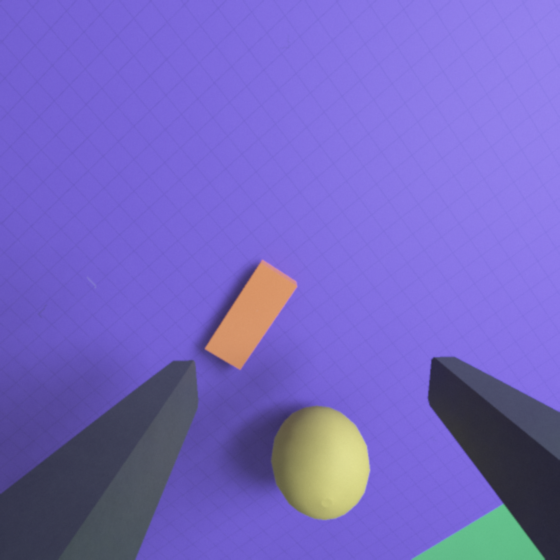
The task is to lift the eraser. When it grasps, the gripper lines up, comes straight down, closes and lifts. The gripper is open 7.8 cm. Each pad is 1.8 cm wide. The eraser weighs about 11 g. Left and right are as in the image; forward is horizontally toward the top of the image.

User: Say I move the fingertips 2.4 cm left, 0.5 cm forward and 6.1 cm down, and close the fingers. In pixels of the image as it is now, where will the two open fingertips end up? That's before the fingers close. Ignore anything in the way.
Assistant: (183, 313) and (329, 310)

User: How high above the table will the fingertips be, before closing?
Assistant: 0.6 cm

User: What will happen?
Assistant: It's held firmly, and lifts cleanly.
